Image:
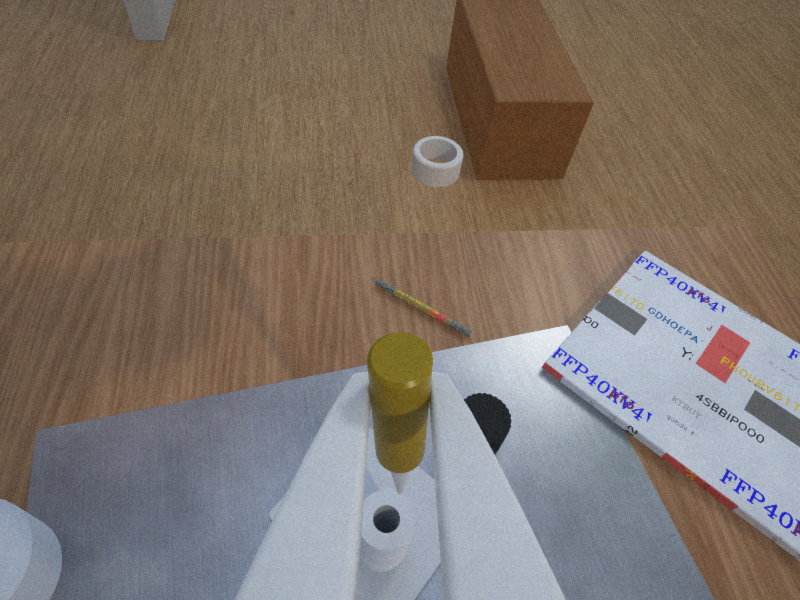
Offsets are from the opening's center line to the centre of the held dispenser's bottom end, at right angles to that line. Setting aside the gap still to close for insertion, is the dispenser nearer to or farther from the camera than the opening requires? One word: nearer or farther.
farther
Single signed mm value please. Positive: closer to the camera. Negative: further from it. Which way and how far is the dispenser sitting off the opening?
-2.3
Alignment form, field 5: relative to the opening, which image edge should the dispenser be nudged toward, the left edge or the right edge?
Left edge
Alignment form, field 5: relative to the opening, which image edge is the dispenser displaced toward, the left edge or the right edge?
Right edge
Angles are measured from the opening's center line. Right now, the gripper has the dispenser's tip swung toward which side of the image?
Right
